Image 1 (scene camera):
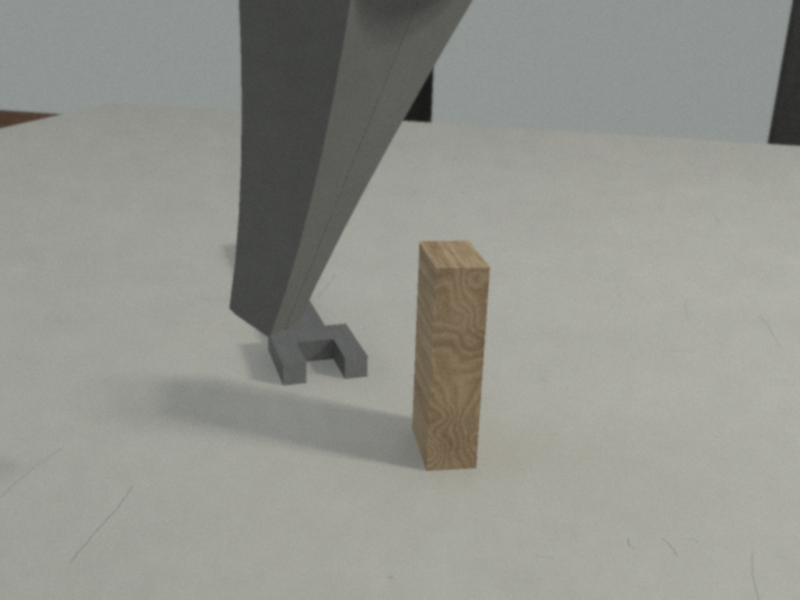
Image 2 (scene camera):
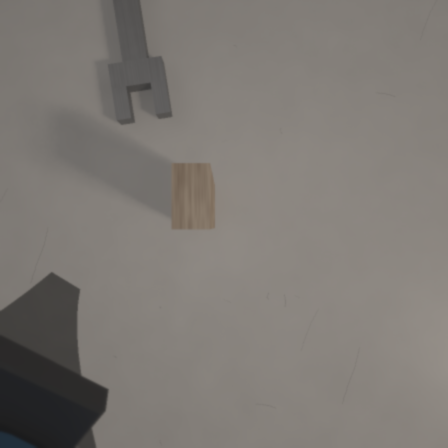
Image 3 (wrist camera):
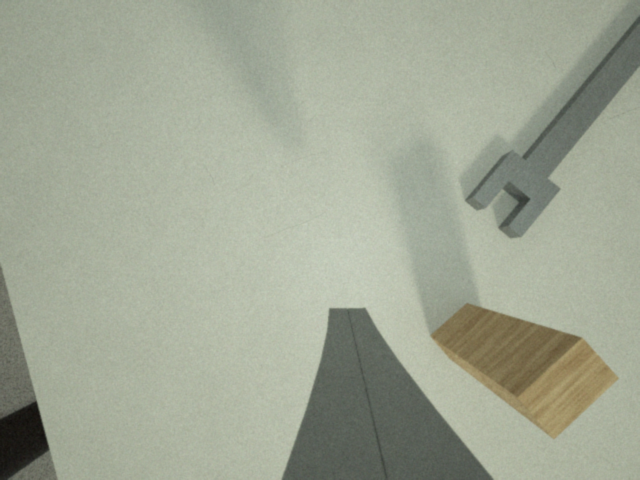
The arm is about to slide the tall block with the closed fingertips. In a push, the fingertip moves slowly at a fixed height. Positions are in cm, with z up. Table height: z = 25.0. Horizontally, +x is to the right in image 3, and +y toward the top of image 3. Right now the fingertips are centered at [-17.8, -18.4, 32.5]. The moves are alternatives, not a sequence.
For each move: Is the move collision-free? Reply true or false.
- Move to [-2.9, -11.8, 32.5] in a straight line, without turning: true
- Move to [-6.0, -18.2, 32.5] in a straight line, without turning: false
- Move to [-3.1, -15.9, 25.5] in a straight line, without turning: false
